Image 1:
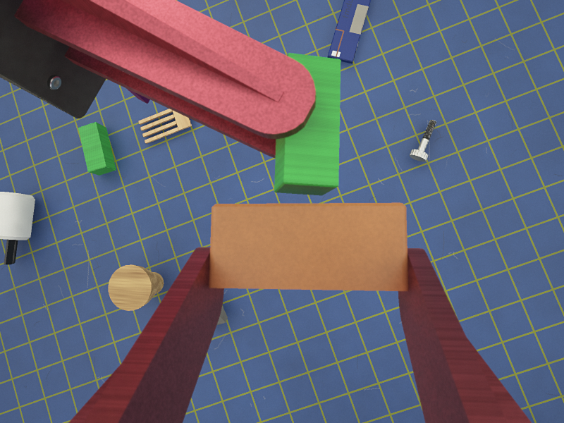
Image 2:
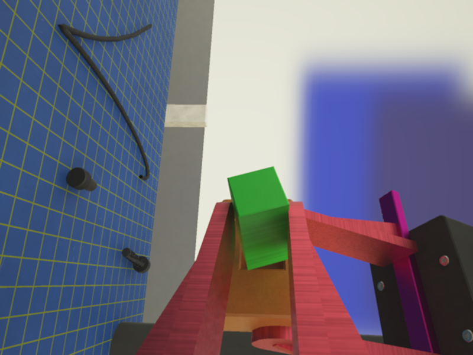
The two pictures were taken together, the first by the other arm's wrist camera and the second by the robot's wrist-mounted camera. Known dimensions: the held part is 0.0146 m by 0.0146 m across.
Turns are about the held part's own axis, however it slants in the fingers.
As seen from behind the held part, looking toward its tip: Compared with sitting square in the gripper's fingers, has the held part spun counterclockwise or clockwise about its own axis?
counterclockwise
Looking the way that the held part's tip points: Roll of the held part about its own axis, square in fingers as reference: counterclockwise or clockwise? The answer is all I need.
counterclockwise
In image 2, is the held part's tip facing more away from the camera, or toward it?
away
